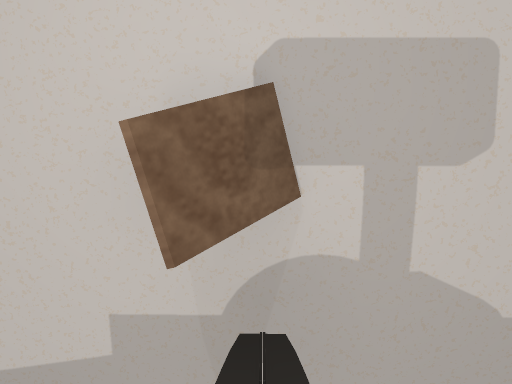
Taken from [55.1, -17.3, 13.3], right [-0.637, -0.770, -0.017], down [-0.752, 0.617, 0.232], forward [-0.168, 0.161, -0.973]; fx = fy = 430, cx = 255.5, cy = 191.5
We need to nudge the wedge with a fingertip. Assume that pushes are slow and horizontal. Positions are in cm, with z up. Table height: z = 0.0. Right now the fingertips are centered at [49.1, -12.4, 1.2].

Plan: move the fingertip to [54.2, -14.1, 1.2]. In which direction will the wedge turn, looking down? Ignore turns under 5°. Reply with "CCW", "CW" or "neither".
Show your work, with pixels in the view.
The push goes from [262, 343] to [196, 187].
In the view, it goes mostly up.
The center of mass is at [210, 165].
The push's line passes left of the center of mass.
Pushing up, left of the center of mass, turns it clockwise.
Answer: CW

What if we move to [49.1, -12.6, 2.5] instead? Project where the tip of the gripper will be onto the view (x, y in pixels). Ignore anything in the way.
[269, 363]

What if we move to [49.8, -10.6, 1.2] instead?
[204, 358]
